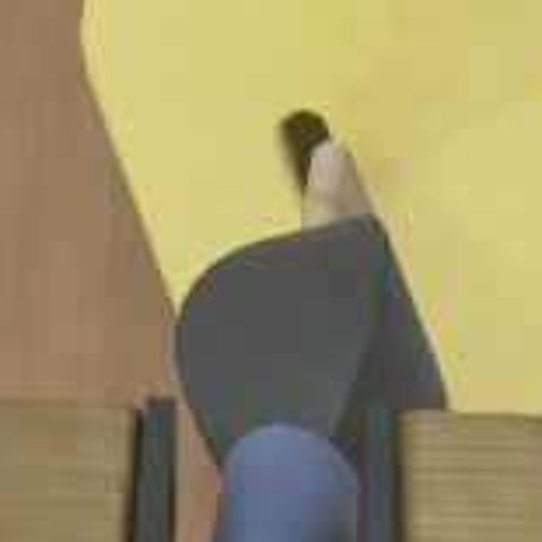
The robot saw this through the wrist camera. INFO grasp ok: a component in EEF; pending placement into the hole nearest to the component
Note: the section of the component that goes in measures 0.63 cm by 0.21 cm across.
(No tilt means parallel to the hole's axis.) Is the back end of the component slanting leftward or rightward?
It slants leftward.

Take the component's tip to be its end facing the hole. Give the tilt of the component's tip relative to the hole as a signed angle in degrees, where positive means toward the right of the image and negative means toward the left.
+2°

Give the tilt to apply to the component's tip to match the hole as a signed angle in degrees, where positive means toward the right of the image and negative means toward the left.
-2°

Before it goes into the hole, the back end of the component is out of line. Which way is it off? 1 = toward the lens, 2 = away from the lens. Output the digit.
2

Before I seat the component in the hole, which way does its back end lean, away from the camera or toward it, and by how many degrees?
Away from the camera, by 5 degrees.

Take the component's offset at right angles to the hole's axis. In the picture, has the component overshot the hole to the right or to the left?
It has overshot to the right.

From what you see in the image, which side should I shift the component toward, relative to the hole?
The left
